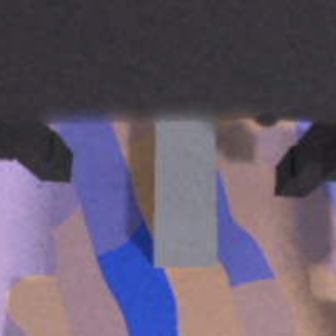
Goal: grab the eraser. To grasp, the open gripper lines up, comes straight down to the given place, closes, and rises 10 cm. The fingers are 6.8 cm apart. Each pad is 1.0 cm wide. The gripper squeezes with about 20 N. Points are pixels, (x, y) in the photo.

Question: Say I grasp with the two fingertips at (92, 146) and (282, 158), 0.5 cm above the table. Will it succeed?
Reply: Yes.
